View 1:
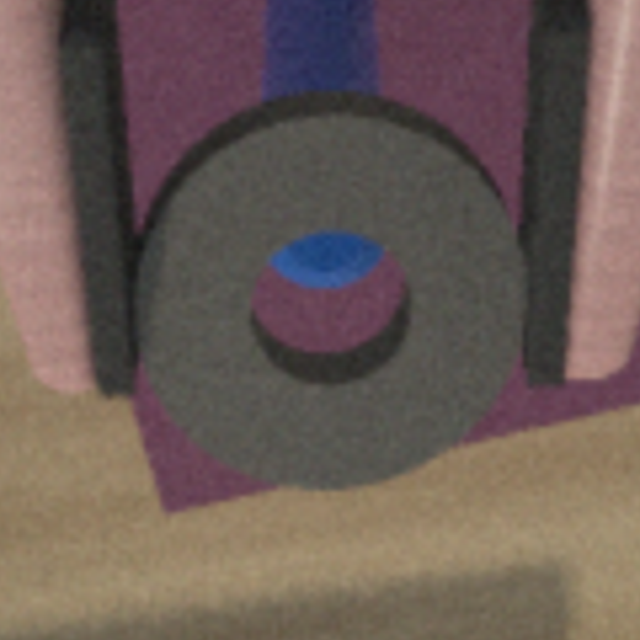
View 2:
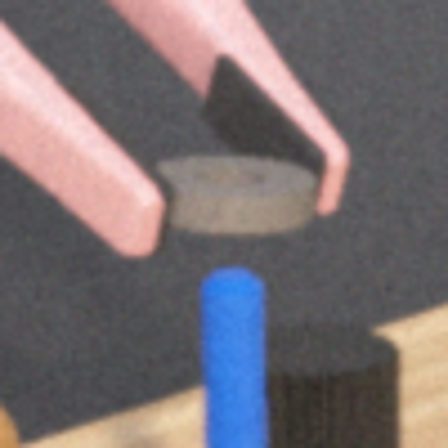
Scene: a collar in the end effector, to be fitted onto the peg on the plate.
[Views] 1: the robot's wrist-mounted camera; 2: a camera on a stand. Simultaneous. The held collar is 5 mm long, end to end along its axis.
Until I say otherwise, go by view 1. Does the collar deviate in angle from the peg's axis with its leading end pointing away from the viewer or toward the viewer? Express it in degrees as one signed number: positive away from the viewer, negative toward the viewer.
0
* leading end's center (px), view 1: (325, 278)
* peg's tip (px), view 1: (324, 233)
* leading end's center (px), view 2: (229, 213)
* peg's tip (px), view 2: (231, 274)
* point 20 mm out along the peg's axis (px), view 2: (227, 115)
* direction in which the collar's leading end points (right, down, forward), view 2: [-0.03, 0.93, 0.36]
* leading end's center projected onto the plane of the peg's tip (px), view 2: (230, 273)
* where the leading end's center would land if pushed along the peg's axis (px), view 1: (324, 230)

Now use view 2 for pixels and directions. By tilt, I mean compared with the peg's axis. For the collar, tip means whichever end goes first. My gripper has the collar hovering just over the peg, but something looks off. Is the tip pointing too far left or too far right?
Too far left.

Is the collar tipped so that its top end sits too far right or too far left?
right
